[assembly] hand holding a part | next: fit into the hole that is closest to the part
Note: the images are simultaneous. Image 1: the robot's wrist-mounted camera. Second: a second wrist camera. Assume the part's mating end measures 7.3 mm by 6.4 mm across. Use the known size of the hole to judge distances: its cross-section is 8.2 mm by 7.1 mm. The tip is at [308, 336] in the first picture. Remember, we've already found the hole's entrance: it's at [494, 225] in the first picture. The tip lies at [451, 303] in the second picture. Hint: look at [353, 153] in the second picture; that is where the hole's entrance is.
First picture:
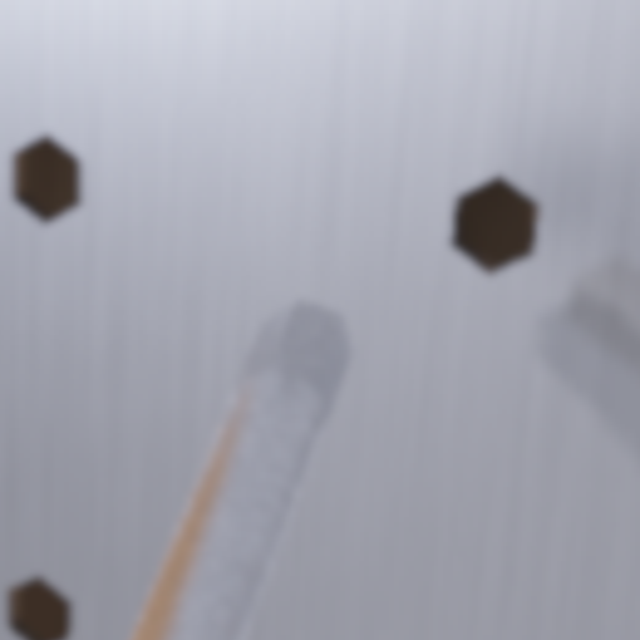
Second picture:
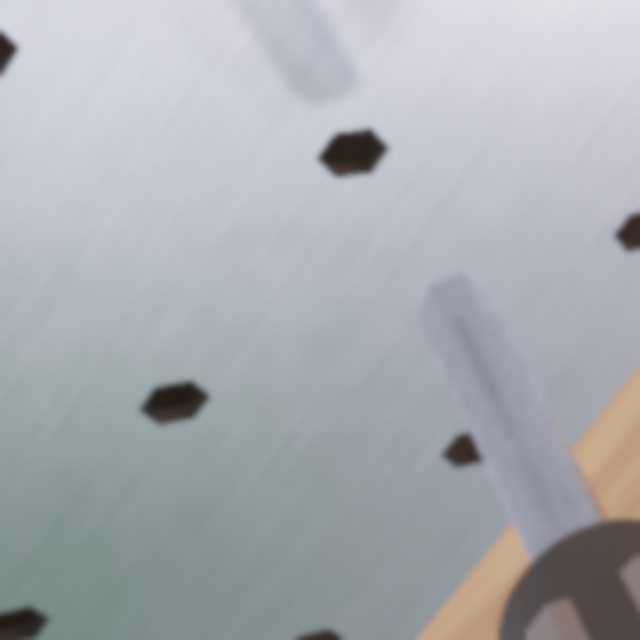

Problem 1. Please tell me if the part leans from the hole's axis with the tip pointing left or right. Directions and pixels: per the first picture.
left
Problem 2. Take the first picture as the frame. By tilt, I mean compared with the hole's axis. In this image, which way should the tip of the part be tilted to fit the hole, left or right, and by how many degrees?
Right, 12.3 degrees
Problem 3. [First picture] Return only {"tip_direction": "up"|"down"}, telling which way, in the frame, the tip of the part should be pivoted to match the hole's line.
{"tip_direction": "down"}
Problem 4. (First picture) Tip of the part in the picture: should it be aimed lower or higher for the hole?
lower
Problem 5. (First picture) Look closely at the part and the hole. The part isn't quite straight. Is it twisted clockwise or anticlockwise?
anticlockwise
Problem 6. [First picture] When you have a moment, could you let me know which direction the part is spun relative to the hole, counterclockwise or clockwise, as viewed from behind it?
Counterclockwise
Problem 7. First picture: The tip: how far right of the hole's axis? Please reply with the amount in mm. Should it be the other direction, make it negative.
-4.5
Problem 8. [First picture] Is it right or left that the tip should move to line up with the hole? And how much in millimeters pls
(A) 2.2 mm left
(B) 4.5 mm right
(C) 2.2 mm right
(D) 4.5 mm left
B
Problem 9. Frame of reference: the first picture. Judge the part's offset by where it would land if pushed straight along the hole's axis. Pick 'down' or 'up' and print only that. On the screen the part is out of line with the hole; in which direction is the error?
down
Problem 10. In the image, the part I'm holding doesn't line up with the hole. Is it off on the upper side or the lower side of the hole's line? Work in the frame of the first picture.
lower
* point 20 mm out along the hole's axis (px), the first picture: [399, 288]
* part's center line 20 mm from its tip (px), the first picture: [244, 495]
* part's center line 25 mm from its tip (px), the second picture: [505, 411]
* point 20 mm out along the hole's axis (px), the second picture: [388, 275]
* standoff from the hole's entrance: 25.7 mm
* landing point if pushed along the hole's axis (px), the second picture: [402, 146]
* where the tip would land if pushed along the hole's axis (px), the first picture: [435, 253]
